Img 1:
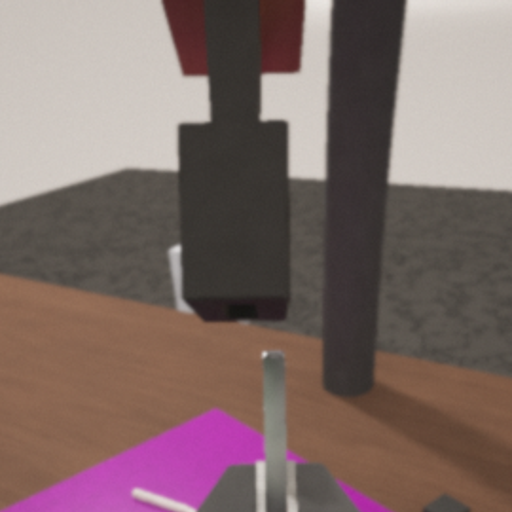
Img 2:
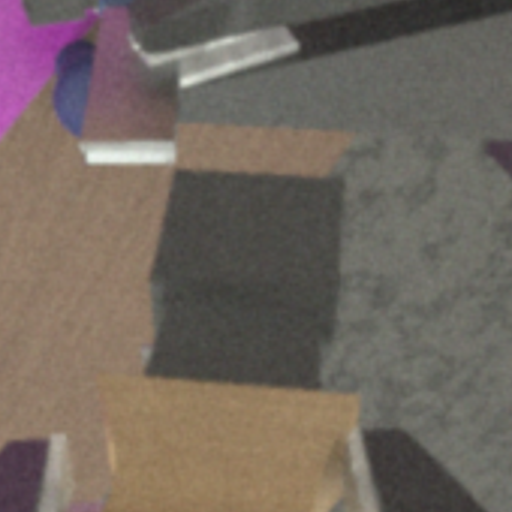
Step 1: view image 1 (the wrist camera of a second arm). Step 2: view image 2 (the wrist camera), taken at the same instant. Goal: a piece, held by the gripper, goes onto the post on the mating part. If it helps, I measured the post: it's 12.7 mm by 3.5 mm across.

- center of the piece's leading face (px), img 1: (240, 312)
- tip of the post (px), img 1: (273, 351)
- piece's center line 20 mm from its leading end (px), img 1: (238, 159)
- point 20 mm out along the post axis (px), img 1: (271, 225)
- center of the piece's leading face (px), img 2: (257, 211)
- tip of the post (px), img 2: (127, 156)
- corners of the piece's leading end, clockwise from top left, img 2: (173, 166), (346, 176), (337, 252), (177, 242)
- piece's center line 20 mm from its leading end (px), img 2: (242, 320)
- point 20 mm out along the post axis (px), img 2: (114, 260)
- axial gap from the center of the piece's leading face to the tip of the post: 5.9 mm
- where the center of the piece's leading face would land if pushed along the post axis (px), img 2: (257, 182)
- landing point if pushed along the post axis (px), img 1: (241, 355)

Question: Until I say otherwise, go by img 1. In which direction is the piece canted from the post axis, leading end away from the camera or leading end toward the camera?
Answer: toward

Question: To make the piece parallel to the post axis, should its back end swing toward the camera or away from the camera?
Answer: toward

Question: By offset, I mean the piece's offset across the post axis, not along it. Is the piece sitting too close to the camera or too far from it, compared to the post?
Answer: Too close

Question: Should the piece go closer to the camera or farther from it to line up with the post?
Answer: Farther

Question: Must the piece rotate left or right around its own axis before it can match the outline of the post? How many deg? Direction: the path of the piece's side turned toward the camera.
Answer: 0°
